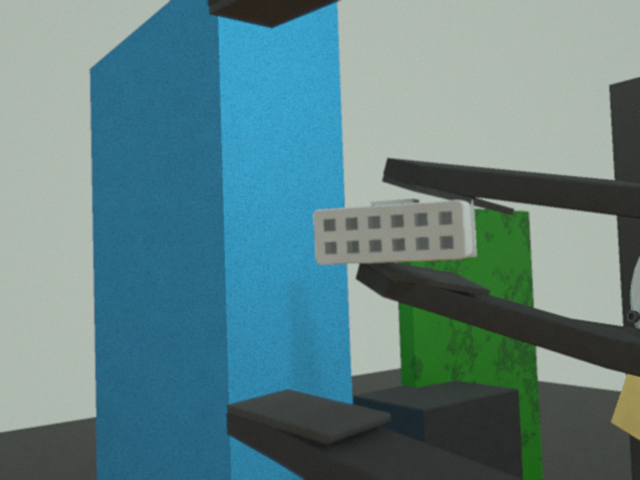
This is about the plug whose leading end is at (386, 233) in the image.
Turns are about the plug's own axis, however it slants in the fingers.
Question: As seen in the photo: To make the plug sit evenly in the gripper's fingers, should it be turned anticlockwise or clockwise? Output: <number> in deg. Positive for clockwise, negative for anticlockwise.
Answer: 19
